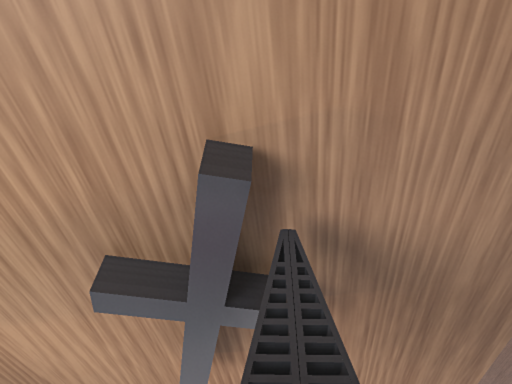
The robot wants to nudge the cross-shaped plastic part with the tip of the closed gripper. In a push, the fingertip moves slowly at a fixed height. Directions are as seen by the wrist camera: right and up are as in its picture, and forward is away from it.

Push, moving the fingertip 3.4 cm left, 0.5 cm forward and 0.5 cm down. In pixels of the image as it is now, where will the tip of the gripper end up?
(202, 255)

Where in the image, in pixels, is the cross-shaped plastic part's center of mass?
(206, 295)

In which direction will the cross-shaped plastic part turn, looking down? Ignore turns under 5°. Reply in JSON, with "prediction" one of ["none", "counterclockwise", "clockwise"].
{"prediction": "counterclockwise"}
